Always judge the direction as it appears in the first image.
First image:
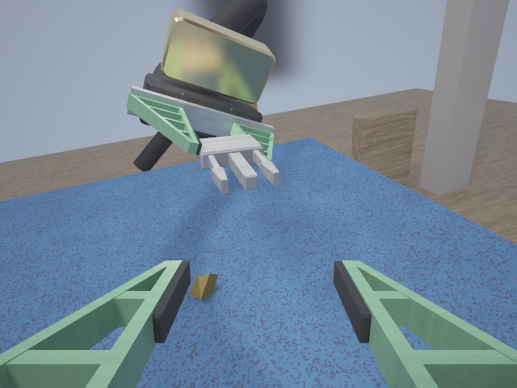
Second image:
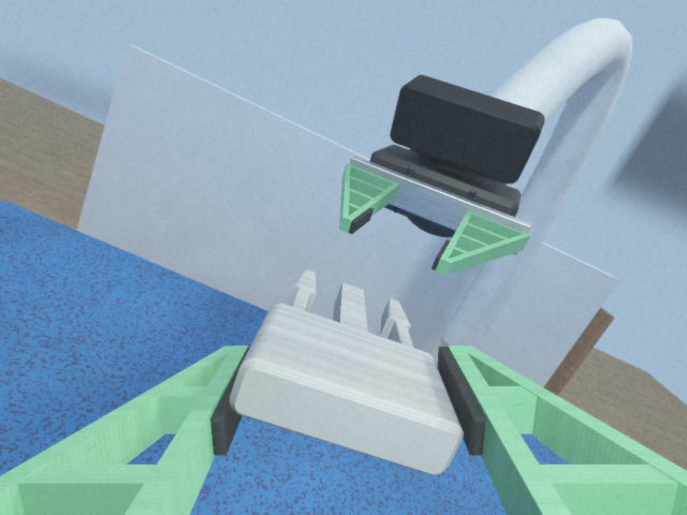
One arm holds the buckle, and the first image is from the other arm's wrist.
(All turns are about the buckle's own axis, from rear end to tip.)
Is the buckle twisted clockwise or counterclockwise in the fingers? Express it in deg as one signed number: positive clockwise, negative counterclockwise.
-20
